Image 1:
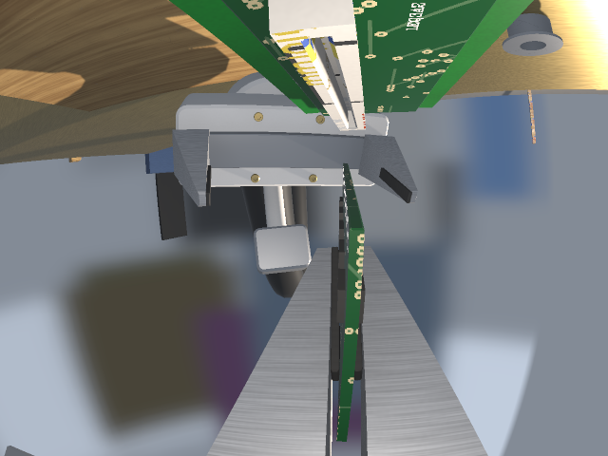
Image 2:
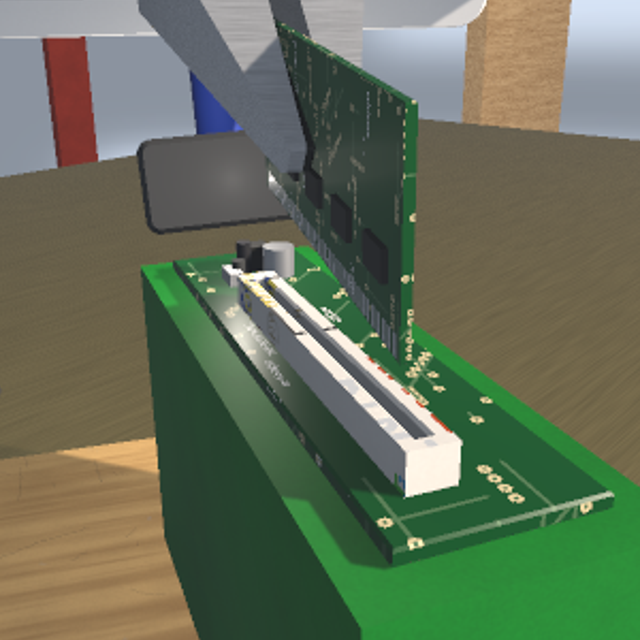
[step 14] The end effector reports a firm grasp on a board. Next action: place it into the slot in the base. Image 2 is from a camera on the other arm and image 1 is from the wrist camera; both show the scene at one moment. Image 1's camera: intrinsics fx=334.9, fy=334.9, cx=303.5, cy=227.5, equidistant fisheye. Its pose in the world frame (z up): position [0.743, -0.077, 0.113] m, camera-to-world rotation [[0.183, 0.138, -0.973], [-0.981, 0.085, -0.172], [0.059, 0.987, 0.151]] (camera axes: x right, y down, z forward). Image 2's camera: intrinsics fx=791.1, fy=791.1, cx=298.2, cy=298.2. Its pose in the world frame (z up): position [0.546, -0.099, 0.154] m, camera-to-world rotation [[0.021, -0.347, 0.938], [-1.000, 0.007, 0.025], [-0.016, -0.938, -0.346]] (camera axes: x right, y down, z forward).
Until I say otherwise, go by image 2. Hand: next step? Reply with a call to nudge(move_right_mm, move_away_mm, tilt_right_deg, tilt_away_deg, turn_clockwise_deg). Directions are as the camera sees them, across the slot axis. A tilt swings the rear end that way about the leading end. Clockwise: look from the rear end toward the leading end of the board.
nudge(-0.1, 0.3, 1, 8, -5)
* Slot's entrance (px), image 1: [343, 106]
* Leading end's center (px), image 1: [348, 179]
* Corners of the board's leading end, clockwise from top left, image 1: [343, 163], [348, 163], [363, 224], [349, 224]
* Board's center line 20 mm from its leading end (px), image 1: [345, 267]
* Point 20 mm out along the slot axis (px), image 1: [349, 200]
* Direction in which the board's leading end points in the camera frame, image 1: [-0.01, -0.96, -0.28]
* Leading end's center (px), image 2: [322, 254]
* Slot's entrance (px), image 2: [322, 337]
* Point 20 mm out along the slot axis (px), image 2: [321, 229]
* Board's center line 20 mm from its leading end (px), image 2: [319, 140]
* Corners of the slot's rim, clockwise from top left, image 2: [255, 278], [265, 277], [427, 430], [412, 433]
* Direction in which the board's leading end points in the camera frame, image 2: [0.04, 0.88, 0.47]
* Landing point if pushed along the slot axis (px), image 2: [323, 338]
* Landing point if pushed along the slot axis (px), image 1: [344, 106]
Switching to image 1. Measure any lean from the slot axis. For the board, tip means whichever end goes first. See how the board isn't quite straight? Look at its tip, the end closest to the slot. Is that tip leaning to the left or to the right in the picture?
Right
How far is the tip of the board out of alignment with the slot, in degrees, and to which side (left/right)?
4 degrees, right
